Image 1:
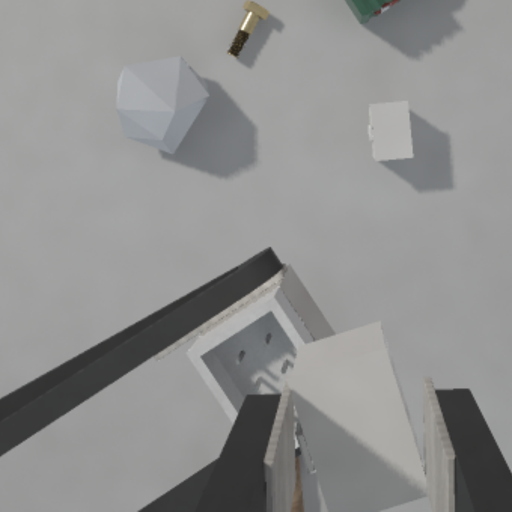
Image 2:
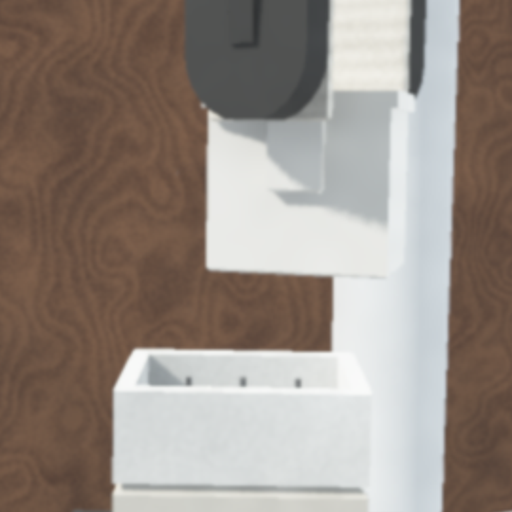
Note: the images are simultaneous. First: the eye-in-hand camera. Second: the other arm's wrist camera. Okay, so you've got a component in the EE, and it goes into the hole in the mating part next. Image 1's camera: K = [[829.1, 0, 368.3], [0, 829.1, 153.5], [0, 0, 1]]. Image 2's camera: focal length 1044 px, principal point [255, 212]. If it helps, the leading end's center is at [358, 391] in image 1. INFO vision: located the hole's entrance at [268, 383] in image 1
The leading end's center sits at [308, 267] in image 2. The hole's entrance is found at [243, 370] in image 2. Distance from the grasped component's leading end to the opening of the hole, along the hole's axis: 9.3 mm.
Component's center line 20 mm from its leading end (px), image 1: [359, 434]
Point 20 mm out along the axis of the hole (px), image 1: [254, 423]
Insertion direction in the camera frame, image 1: [-0.01, -0.03, 1.00]
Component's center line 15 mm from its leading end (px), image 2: [311, 142]
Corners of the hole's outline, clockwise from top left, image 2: [148, 353], [338, 356], [352, 389], [134, 386]
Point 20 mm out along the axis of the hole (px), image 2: [246, 183]
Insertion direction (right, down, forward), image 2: [-0.02, 1.00, 0.08]
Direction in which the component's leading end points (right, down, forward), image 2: [-0.02, 1.00, 0.07]
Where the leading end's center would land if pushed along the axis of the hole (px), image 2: [306, 343]
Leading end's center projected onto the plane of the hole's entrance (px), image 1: [358, 375]

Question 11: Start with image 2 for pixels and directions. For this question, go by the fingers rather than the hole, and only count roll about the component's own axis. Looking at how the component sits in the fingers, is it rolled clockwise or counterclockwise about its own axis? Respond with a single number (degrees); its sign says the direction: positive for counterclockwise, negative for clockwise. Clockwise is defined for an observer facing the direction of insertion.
16

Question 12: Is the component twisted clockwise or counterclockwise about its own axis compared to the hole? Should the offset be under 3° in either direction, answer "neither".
Clockwise

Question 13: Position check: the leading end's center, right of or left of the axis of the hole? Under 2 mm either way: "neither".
Right

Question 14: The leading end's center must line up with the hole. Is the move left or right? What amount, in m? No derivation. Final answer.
Left, 0.0071 m

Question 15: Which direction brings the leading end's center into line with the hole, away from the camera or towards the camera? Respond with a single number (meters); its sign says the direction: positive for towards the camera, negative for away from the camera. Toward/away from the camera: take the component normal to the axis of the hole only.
0.0145
